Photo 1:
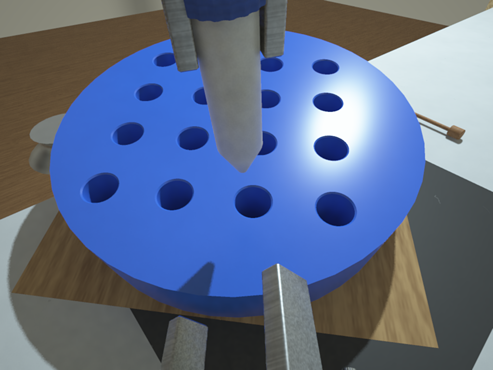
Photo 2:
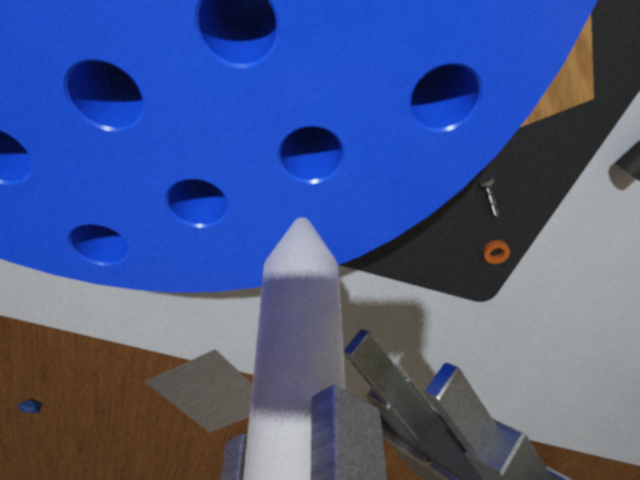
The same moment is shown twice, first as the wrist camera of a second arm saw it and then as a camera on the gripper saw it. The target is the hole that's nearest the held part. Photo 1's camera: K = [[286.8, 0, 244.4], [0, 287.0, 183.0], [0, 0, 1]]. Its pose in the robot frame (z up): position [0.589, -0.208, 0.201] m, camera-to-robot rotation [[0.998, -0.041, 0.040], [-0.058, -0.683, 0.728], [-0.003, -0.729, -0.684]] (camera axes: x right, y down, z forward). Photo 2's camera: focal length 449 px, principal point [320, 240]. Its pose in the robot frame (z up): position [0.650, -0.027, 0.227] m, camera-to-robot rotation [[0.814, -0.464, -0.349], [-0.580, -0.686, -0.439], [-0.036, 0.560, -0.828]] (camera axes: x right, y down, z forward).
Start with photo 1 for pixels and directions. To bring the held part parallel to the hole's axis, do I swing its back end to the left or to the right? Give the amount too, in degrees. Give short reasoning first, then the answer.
Leading end at [242, 168]
50 mm back along its center line: [233, 94]
If it were straight, that would be at [238, 93]
The difference has a component of 5.0 px to the left
At about 2.4 px/mm, that's 5.0 / 2.4 = 2.1 mm
Its back end leans asin(2.1 / 50) = 2° that way, so its leading end points to the right
Final answer: 2° right

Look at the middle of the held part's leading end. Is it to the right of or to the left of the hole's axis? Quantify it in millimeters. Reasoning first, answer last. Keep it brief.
Leading end at [242, 168], hole at [252, 201]
Gap along the axis ≈ 35.1 mm
Pushed straight in, it lands at [244, 202]
Its miss has a component of 8.7 px to the left
Scale that way ≈ 1.52 px/mm
Offset = 8.7 / 1.52 = 5.7 mm
Final answer: 5.7 mm left
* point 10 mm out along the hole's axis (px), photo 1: [252, 192]
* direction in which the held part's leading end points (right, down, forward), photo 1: [0.07, 0.58, 0.81]
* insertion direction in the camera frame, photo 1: [0.03, 0.59, 0.81]
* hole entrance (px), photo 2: [311, 156]
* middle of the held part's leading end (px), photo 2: [302, 223]
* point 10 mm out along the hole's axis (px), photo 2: [312, 170]
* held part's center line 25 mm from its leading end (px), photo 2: [301, 281]
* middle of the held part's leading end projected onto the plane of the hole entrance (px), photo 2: [300, 164]
